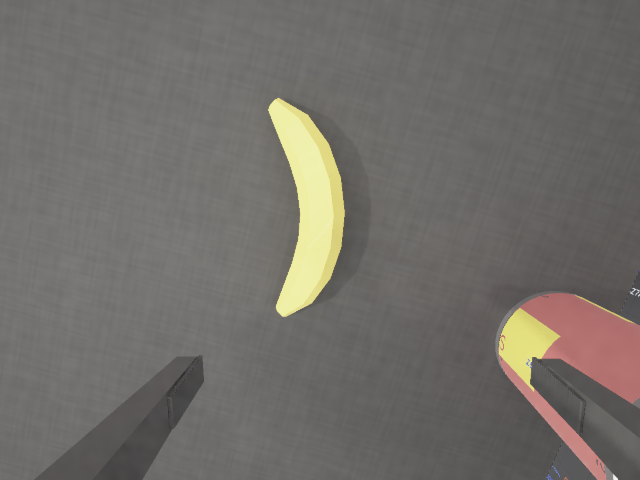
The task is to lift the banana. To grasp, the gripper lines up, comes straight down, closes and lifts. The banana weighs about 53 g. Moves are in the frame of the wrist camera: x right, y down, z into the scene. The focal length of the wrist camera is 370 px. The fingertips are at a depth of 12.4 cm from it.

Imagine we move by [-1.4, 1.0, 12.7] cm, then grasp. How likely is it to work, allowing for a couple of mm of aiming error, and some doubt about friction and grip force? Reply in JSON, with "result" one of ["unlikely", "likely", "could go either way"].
{"result": "unlikely"}

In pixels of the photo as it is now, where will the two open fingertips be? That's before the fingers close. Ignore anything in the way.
[240, 318] and [401, 318]

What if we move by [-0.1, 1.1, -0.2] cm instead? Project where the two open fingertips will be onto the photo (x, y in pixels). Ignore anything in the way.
[198, 404] and [531, 407]
